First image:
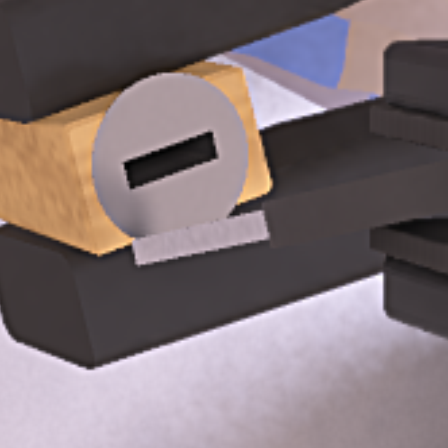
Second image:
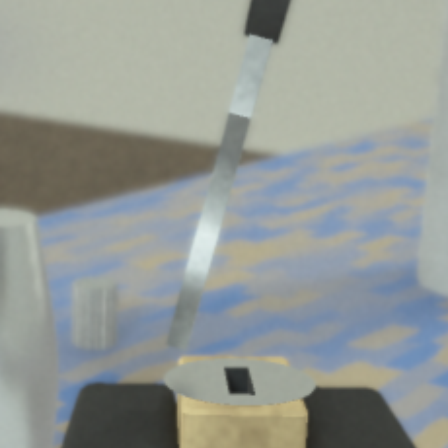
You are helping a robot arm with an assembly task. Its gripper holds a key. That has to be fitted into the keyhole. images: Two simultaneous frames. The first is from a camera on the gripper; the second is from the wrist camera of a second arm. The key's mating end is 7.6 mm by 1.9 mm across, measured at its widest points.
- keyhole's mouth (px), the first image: [170, 159]
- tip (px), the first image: [160, 246]
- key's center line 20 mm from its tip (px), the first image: [288, 218]
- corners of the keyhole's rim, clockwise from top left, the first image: [122, 161], [211, 130], [218, 157], [129, 190]
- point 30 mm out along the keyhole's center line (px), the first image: [366, 210]
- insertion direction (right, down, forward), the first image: [-0.40, 0.01, 0.92]
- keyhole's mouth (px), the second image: [239, 381]
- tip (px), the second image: [177, 343]
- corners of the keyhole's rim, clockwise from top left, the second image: [223, 367], [248, 367], [255, 395], [229, 395]
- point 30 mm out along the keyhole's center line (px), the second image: [255, 33]
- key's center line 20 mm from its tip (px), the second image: [235, 132]
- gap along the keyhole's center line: 2.3 mm
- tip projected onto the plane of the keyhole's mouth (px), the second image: [176, 367]
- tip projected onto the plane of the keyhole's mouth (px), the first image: [147, 242]

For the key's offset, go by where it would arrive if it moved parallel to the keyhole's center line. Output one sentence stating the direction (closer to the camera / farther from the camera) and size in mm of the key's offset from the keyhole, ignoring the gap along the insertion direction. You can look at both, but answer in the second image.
The key is 3.3 mm farther from the camera.

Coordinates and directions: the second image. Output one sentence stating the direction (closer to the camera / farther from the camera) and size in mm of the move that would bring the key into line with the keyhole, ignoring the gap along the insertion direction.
Move it 3.3 mm closer to the camera.

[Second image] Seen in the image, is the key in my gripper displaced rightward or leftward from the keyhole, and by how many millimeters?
Leftward, 5.7 mm

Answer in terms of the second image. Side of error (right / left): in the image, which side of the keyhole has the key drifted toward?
Left

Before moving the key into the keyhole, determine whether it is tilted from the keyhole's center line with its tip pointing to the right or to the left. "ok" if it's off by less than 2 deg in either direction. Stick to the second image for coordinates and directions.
left

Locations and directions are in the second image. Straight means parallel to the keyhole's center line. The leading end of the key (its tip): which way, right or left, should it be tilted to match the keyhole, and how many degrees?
Right, 13°

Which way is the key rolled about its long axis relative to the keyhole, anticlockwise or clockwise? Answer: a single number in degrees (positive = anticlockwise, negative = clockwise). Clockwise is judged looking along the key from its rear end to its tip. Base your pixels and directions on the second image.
-7

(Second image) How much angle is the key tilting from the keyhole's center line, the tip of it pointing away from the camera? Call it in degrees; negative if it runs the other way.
+4
